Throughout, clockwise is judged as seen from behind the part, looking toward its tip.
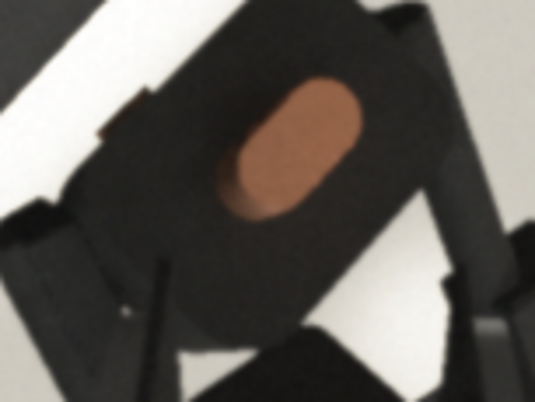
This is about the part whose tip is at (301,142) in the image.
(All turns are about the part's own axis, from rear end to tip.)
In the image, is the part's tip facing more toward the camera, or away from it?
Toward
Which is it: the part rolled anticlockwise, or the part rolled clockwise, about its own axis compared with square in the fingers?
Clockwise
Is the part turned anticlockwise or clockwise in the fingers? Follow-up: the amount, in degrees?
Clockwise, 15°
